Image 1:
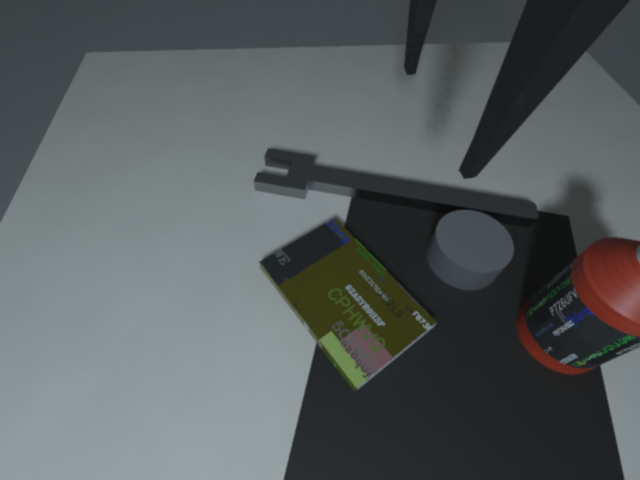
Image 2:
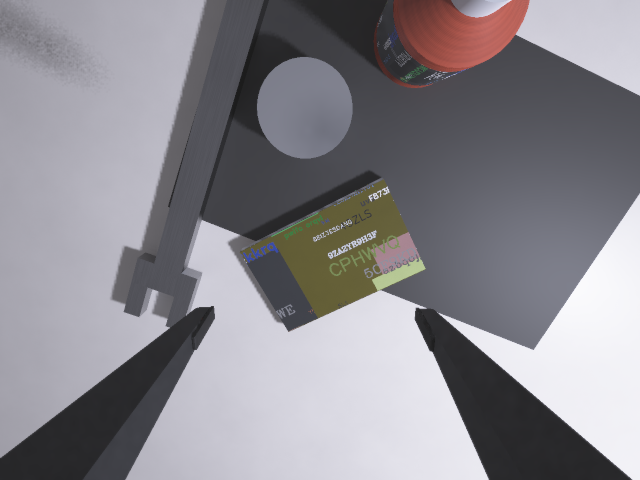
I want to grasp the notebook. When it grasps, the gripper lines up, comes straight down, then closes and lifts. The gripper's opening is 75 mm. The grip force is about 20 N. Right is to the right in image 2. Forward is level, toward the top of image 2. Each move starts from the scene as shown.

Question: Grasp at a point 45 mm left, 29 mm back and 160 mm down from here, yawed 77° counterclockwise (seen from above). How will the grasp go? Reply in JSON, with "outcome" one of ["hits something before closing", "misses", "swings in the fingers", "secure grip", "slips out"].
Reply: {"outcome": "slips out"}

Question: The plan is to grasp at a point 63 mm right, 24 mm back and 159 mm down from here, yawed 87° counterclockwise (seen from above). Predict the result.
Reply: It slips out as the fingers close.

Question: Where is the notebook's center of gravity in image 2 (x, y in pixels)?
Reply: [332, 258]
